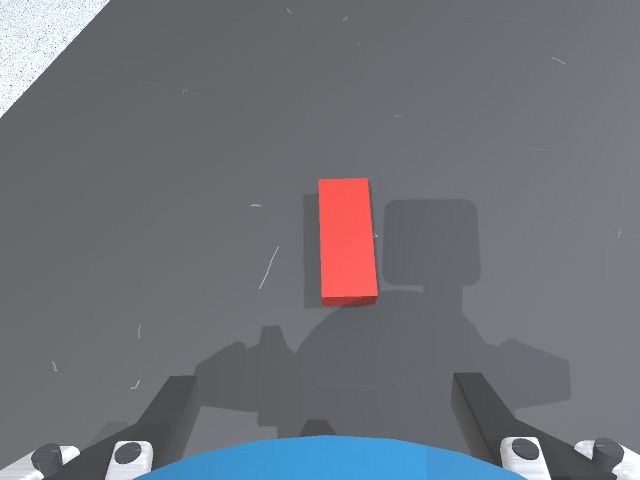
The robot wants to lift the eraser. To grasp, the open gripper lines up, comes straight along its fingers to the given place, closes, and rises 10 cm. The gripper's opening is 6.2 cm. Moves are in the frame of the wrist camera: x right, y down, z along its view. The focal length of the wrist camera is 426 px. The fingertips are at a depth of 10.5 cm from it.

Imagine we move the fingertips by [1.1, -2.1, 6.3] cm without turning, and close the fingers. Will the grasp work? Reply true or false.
true
